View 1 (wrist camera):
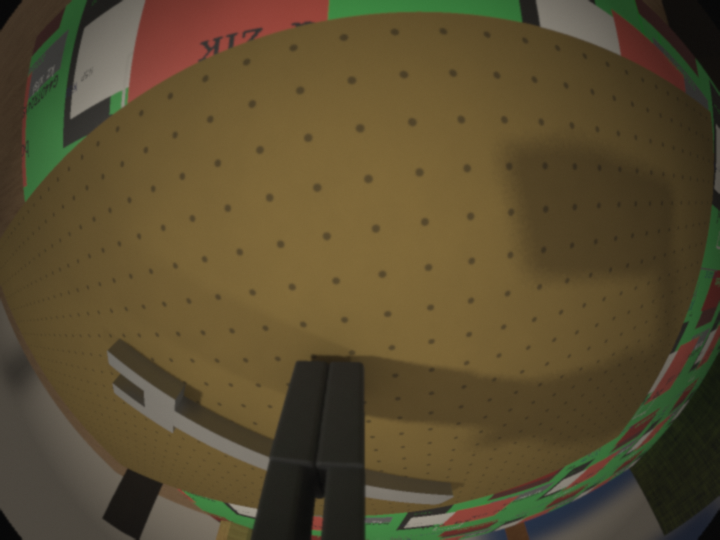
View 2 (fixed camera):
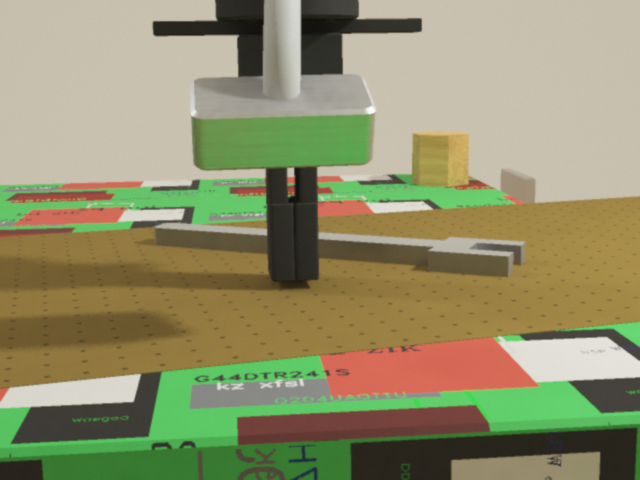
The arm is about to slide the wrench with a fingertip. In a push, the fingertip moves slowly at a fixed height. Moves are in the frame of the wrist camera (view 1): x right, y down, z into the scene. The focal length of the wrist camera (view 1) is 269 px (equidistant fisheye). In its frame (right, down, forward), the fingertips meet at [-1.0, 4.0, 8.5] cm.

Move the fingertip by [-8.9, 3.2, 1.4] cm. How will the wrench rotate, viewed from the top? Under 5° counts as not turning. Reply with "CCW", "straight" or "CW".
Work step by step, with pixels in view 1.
The push goes from [331, 388] to [166, 411].
In view 1, it goes mostly left.
The center of mass is at [277, 458].
The push's line passes above the center of mass.
Pushing left, above the center of mass, turns it counterclockwise.
Answer: CCW
